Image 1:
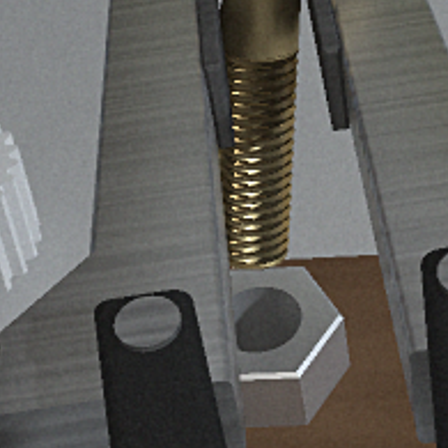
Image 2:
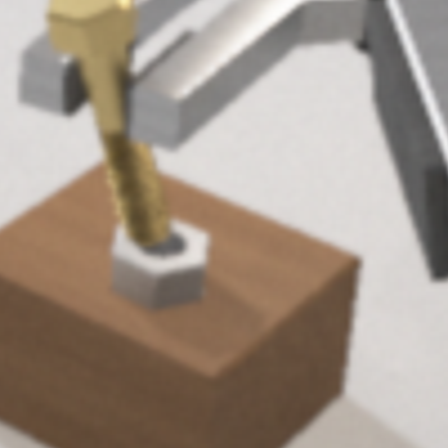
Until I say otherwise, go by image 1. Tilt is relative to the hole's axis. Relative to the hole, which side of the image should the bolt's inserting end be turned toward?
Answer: Right
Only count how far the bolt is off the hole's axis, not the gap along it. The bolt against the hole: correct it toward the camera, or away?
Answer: toward the camera
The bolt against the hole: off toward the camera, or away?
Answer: away
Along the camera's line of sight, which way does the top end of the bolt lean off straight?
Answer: Away from the camera
